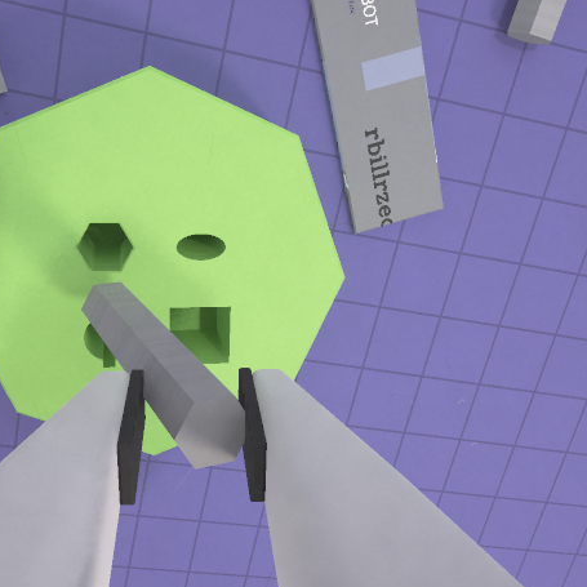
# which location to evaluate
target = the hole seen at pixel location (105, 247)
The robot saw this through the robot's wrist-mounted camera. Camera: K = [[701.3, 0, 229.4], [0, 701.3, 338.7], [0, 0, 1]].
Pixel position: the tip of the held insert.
(108, 306)
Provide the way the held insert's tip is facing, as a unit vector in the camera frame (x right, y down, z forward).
[-0.39, -0.33, 0.86]
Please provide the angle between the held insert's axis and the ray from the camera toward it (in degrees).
22
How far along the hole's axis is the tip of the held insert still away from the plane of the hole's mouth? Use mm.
Unclear when looking along the axis: about 6 to 27 mm. A side view would settle it.
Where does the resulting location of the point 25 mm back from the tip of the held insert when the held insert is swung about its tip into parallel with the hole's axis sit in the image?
(106, 338)
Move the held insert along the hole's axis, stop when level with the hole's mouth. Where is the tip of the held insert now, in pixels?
(109, 295)
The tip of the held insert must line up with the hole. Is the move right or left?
Left
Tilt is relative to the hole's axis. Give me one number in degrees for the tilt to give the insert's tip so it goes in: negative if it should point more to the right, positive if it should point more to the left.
-15°
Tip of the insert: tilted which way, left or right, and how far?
15° to the left
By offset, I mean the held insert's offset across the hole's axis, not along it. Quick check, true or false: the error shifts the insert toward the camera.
False
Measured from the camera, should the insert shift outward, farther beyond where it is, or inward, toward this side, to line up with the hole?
Inward
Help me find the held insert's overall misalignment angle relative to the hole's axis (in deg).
15
